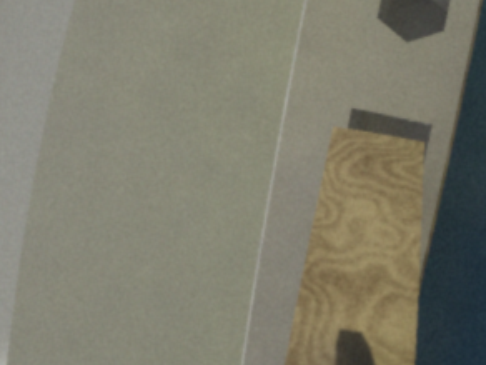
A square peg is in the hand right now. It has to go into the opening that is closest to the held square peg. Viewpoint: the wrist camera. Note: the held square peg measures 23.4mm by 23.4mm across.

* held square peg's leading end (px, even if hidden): (372,166)
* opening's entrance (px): (383,155)
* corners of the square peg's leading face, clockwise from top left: (337,128), (418,142), (404,203), (328,190)
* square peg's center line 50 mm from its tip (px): (354,306)

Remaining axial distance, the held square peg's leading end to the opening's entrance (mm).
Can't tell exactly when looking along the axis: roughly 14 to 37 mm. A side view would help.
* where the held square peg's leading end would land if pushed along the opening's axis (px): (379,162)
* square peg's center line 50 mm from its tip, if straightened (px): (352,180)

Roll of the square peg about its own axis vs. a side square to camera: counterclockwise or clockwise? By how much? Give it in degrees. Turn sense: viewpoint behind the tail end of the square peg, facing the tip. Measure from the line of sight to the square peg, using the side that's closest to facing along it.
clockwise, 3°

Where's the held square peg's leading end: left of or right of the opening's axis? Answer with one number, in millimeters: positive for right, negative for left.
-1.2

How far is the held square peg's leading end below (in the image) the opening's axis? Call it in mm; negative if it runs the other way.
2.1

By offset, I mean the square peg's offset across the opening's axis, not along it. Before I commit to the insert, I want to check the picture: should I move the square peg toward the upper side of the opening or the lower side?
Move it toward the upper side in the picture.

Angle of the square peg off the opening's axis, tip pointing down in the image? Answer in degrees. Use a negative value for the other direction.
-34

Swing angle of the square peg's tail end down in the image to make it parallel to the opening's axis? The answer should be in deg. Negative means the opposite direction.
-34

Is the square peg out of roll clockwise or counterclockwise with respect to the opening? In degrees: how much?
0°

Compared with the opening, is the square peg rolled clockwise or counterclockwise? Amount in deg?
0°
